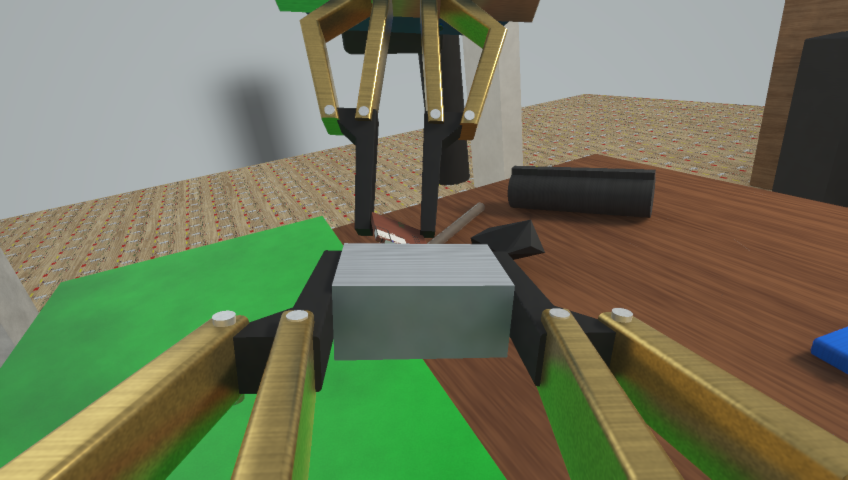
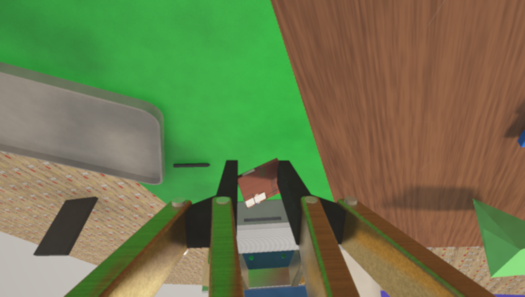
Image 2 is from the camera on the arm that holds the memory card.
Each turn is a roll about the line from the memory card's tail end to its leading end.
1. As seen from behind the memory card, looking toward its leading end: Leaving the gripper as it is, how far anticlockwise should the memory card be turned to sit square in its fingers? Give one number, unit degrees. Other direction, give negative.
-23
